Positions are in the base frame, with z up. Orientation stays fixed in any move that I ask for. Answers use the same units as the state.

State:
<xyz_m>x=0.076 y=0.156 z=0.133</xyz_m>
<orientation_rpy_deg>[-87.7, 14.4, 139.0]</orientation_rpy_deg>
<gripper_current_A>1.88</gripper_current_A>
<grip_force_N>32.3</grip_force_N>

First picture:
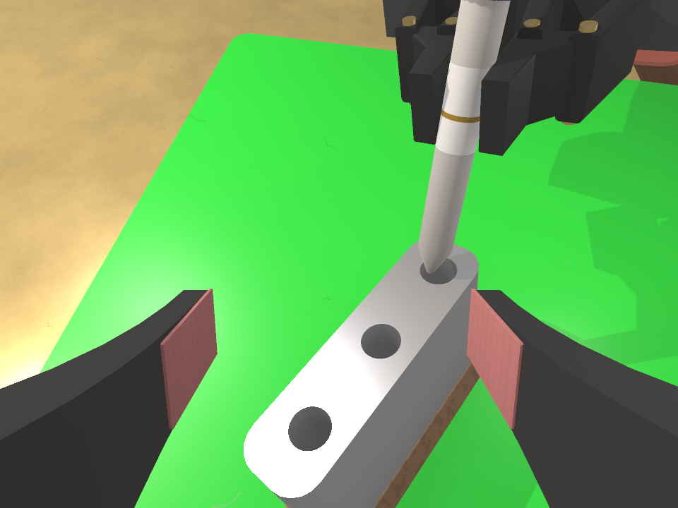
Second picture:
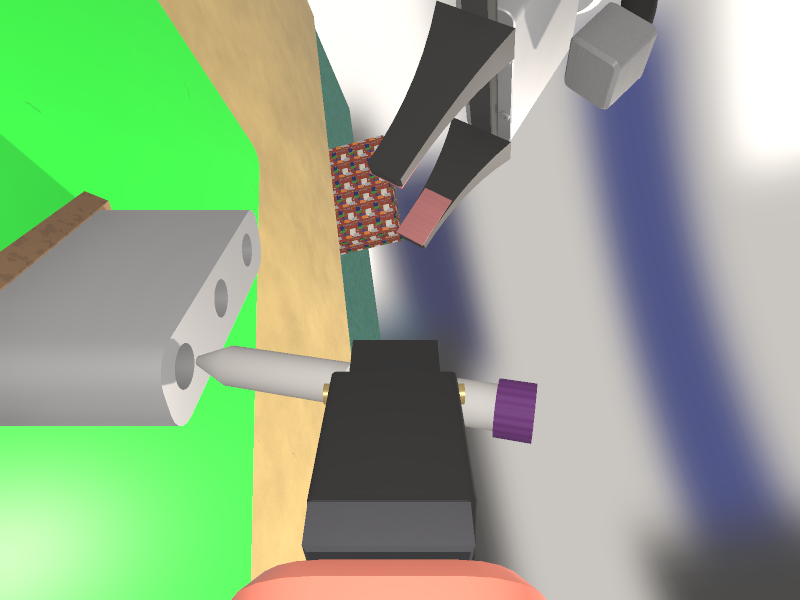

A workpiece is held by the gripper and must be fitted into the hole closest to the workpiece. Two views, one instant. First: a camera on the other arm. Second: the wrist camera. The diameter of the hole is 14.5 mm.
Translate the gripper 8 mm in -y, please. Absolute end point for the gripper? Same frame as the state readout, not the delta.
x=0.076 y=0.148 z=0.133
